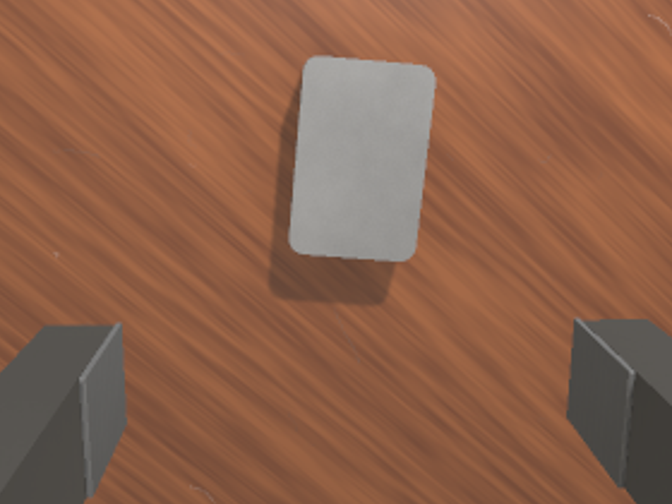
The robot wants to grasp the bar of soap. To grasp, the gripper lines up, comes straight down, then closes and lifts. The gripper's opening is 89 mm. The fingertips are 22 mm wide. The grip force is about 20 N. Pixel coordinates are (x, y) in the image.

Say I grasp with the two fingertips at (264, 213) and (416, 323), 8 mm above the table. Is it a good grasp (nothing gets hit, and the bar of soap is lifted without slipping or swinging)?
No
